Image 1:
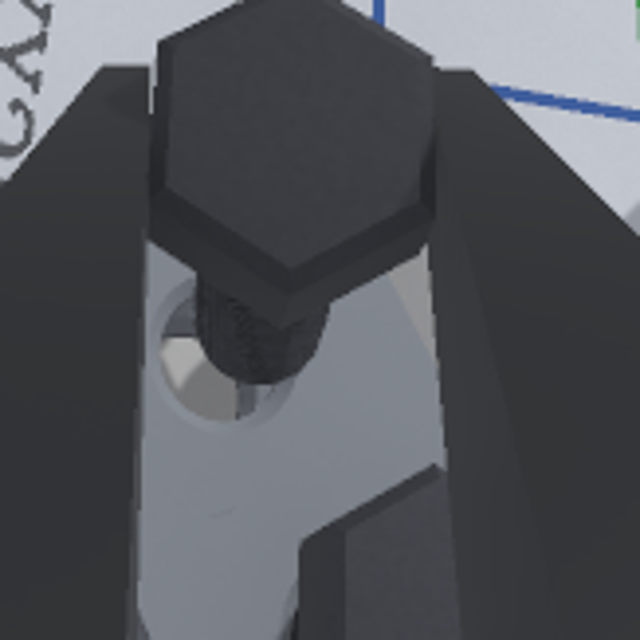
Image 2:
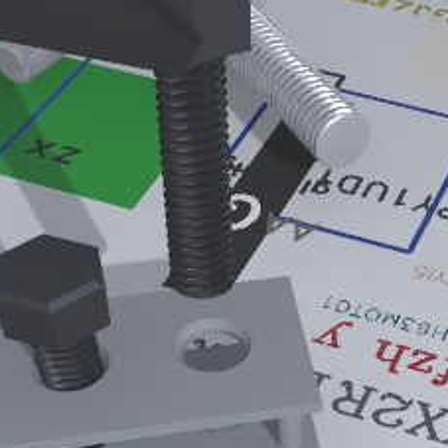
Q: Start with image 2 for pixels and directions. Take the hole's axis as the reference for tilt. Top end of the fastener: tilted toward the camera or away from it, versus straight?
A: Away
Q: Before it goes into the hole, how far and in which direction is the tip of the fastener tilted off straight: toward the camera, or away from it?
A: 11° toward the camera
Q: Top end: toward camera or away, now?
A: away
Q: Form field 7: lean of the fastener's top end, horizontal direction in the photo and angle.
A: Right, 3°
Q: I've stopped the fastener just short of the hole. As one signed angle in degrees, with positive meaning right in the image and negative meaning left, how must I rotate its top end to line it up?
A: -3°
